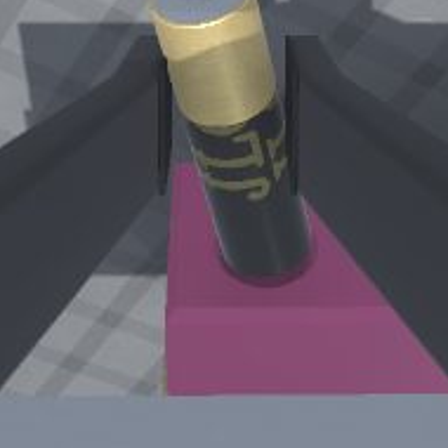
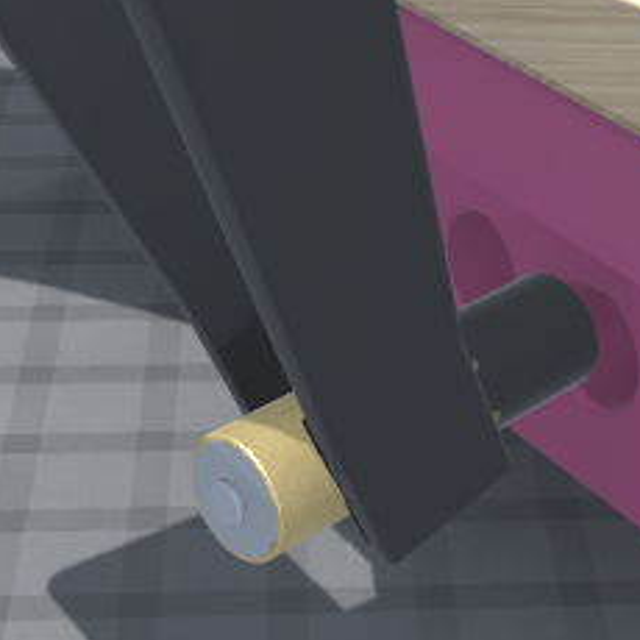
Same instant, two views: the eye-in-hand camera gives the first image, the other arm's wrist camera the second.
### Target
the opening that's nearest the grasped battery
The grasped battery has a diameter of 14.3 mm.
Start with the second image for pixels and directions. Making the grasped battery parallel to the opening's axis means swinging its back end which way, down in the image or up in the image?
Up
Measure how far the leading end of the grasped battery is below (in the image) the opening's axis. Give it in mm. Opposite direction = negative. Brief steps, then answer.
Tip at (553, 328), opening at (593, 349)
Gap along the axis ≈ 6.4 mm
Pushed straight in, it lands at (595, 314)
Its miss has a component of 32.8 px up in the image
Scale that way ≈ 8.35 px/mm
Offset = 32.8 / 8.35 = 3.9 mm
Answer: -3.9
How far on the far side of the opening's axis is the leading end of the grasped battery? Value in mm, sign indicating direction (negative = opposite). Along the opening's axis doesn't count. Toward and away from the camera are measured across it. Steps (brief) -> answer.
The second image: tip at (553, 328), opening at (593, 349)
The first image: tip at (267, 243), opening at (265, 246)
Let g be the gap along the axis, d the offset away from the second image's camera, and s the offset downward in the second image
s ≈ -3.9 mm
In the second image it looks 3.5 mm out along the axis: 0.83 g + 0.56 d + 0.01 s = 3.5
In the first image it looks 0.2 mm across the axis (right is positive): 0.77 d - 0.64 s = 0.2
Solving: g = 6.3 mm, d = -3.0 mm
Answer: -3.0
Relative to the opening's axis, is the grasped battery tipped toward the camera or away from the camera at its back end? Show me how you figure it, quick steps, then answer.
If it were straight, the grasped battery would be seen about 56° from end-on
It's seen about 48° from end-on
Its back end leans 56 - 48 = 8° toward the camera, so its tip points away from the camera
Answer: Toward
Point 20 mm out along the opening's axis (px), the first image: (268, 158)
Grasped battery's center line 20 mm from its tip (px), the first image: (243, 152)
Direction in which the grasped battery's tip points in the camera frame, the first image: [0.19, 0.80, 0.56]
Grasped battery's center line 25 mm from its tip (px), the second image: (405, 407)
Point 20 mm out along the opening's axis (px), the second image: (458, 397)
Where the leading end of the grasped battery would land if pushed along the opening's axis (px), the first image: (266, 270)
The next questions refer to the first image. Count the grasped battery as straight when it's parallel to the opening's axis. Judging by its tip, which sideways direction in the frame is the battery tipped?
Right
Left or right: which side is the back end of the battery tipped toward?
Left
